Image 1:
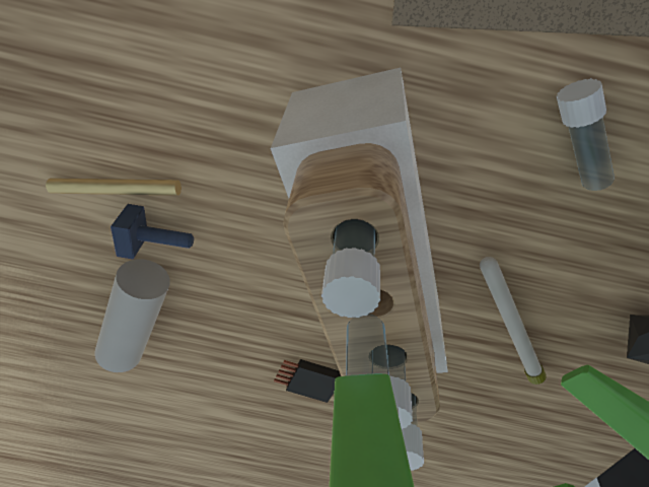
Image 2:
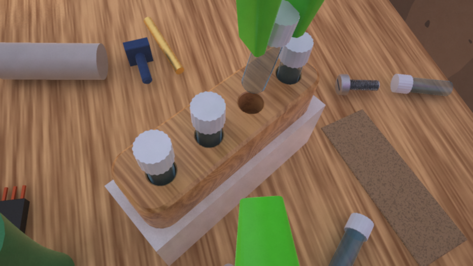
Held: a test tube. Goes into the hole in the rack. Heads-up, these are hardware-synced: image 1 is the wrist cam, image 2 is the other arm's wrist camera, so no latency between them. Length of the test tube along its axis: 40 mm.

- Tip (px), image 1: (365, 327)
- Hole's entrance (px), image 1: (373, 304)
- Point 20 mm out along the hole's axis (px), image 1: (372, 357)
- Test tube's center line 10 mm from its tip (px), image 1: (366, 351)
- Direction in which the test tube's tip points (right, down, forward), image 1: [0.05, -0.51, 0.86]
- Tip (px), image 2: (253, 84)
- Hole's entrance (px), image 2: (251, 102)
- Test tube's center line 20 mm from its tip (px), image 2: (265, 53)
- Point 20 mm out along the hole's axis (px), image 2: (255, 75)
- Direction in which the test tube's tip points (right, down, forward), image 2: [-0.20, 0.51, 0.84]
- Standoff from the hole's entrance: 10.4 mm
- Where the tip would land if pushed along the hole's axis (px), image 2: (251, 98)
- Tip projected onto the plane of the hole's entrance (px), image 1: (366, 301)
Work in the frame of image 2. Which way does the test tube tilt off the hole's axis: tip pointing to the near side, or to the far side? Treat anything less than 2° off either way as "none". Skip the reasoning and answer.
Near side
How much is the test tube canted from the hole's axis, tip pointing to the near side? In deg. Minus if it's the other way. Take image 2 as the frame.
3
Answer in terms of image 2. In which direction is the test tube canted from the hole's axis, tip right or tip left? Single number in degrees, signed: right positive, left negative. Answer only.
-8
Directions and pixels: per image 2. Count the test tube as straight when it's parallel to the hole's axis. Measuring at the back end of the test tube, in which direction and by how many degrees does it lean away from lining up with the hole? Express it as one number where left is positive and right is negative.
-8°
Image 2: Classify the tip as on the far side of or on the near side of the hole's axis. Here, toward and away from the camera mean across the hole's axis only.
Far side
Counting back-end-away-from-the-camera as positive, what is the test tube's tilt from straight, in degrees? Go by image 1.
-8 degrees
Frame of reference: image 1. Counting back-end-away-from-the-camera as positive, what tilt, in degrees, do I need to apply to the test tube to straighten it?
8 degrees
